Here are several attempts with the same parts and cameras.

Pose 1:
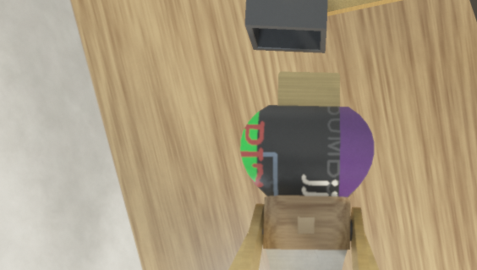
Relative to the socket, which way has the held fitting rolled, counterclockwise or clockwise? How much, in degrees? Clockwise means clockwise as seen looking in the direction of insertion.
0°

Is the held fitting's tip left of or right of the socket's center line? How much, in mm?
7.3 mm right

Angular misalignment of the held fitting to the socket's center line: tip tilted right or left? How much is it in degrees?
1° left

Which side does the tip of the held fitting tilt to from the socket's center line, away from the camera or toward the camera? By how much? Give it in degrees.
2° away

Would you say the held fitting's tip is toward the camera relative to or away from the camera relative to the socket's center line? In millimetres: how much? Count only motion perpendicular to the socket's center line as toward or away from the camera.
3.6 mm toward
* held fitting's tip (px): (309, 78)

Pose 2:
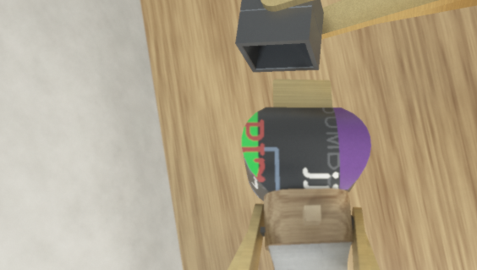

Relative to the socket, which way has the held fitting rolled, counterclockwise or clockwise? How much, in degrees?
17° clockwise

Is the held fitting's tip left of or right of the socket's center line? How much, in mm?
8.2 mm right

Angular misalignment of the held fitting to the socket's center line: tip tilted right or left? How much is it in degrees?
7° left

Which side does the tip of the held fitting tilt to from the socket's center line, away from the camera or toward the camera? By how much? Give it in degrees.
3° away

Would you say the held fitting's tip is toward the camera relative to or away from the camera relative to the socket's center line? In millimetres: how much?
2.0 mm toward
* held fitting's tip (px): (300, 88)

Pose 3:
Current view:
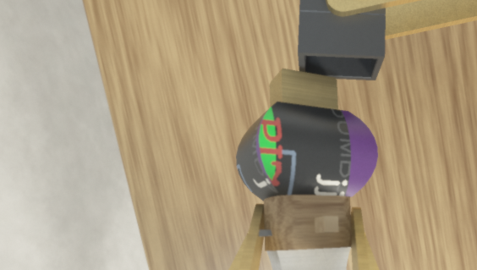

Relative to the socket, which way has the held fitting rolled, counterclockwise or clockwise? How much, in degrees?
26° clockwise

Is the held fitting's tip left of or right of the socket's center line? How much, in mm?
10.9 mm left

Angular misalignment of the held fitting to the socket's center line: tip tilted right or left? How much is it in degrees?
4° left

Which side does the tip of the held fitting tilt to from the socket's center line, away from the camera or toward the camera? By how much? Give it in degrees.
0°

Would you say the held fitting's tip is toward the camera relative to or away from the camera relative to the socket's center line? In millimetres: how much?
4.3 mm away
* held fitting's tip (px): (302, 79)

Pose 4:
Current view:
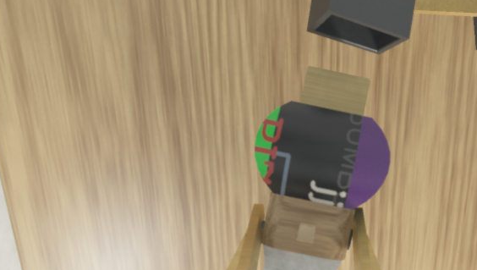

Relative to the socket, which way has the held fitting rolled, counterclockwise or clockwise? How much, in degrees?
21° counterclockwise

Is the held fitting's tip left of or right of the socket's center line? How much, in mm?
3.3 mm left

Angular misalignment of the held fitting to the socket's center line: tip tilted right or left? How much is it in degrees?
3° right

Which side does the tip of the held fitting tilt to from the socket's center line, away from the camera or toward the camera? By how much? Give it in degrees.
0°

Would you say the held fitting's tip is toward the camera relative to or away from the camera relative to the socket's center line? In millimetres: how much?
5.1 mm away
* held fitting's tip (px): (338, 77)

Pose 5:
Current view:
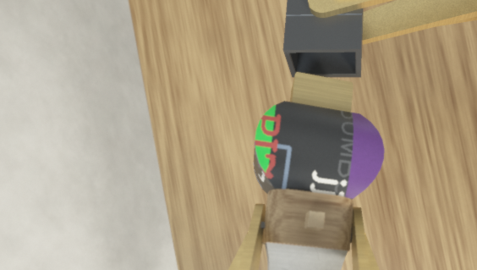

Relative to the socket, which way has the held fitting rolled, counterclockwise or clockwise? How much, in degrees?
17° clockwise

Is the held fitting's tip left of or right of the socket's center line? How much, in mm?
0.4 mm left

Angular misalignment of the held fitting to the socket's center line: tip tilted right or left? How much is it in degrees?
2° right

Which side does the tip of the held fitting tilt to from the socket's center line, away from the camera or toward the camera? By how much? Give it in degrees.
1° toward

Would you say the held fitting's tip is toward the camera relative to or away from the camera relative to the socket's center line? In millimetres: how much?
2.8 mm toward
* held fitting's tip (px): (321, 84)

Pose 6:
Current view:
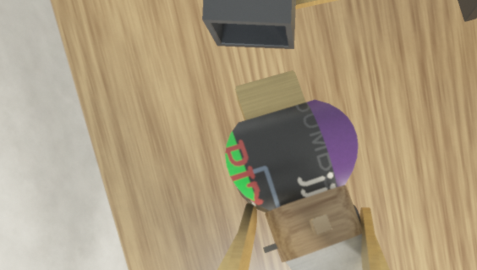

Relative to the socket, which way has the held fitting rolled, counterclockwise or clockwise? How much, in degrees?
8° clockwise

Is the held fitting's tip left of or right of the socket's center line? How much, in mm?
4.5 mm right

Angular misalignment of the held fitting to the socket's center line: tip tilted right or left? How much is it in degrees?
21° left

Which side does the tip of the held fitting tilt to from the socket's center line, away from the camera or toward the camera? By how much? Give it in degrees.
5° away

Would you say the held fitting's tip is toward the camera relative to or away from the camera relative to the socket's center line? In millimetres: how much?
2.6 mm away
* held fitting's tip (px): (264, 84)
